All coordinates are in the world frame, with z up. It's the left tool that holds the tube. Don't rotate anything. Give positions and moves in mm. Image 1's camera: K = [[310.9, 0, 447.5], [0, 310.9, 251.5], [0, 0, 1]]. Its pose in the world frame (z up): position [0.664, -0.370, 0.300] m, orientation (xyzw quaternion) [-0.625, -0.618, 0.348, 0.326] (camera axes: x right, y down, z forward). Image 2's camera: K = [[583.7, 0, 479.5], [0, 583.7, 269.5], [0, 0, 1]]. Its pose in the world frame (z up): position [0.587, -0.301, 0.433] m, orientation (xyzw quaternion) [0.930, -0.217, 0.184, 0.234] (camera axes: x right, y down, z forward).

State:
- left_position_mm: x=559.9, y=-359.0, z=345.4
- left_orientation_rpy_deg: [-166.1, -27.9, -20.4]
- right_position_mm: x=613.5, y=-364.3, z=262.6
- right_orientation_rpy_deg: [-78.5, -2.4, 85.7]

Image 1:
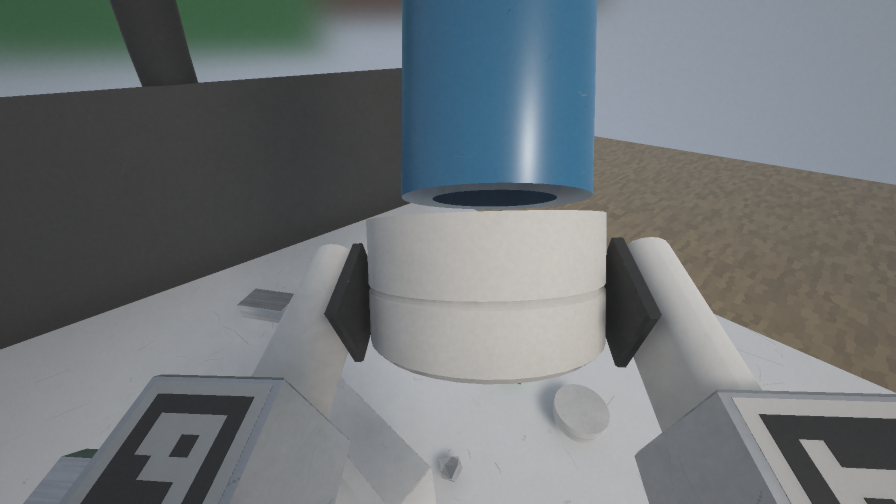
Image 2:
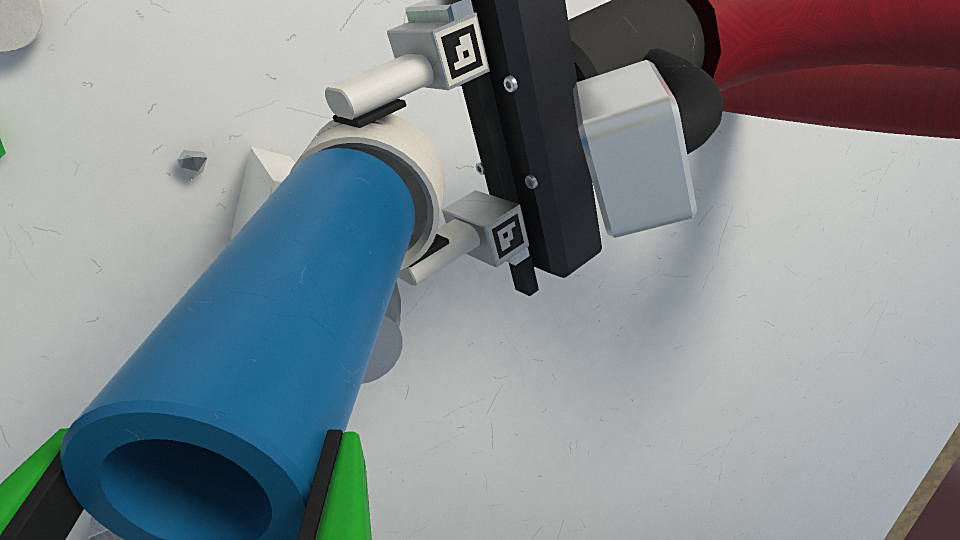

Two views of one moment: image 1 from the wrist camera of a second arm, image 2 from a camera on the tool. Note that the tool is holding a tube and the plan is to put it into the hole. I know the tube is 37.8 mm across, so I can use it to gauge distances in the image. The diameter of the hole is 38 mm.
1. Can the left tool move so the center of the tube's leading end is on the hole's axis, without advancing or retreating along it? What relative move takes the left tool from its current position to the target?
x=1.7, y=-2.7, z=0.9
